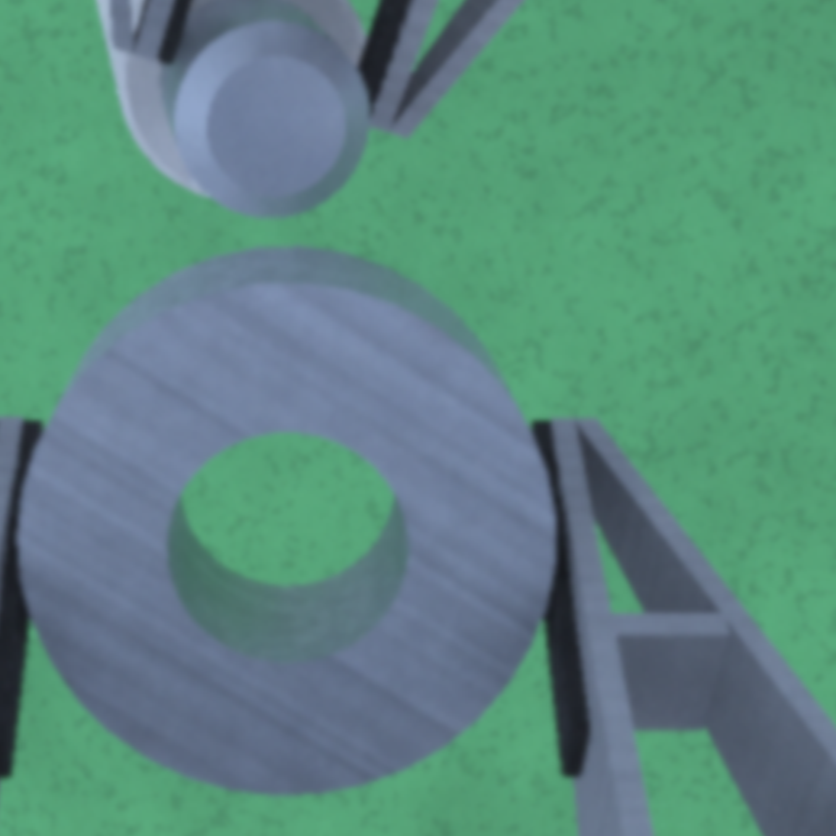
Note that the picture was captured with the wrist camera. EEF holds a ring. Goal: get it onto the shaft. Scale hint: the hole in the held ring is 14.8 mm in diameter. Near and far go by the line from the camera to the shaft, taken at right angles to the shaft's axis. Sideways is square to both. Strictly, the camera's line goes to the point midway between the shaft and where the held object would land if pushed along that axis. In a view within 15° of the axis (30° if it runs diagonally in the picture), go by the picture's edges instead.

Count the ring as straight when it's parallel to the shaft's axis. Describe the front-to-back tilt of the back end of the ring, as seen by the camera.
Leaning toward the camera

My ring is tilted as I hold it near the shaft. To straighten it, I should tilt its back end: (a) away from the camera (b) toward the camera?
a

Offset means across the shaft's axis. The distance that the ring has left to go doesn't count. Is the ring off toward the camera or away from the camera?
away from the camera

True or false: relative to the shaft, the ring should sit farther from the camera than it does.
False

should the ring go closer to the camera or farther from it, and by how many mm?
closer to the camera, 21.5 mm

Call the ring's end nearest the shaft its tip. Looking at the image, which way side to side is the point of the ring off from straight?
Right

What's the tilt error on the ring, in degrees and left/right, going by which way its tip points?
4.3° right

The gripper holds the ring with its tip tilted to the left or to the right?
The tip is tilted to the right.
